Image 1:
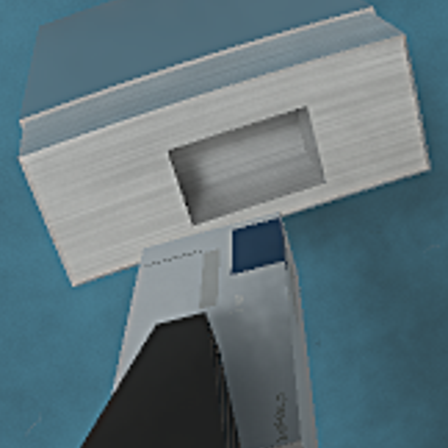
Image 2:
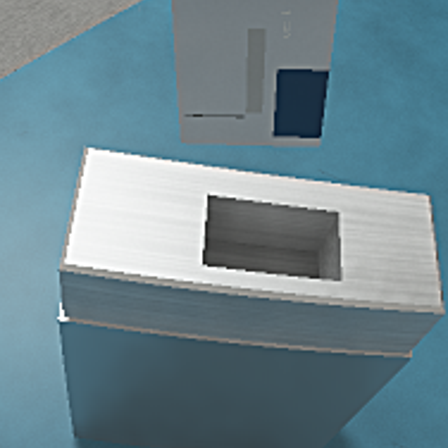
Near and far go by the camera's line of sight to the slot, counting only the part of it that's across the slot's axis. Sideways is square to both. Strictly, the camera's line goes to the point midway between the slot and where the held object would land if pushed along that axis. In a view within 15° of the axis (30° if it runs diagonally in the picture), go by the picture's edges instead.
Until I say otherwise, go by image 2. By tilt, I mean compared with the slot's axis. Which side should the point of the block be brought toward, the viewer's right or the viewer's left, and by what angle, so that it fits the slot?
The viewer's left, 10°

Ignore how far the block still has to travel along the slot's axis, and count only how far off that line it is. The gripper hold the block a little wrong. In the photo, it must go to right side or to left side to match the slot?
Right side
